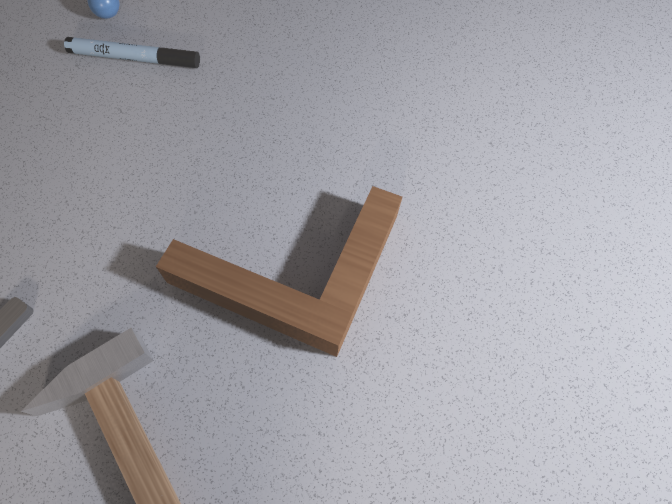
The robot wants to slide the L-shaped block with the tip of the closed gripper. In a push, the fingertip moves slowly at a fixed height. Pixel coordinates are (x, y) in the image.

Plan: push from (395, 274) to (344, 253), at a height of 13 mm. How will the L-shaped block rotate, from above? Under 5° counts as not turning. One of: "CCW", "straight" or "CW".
CCW
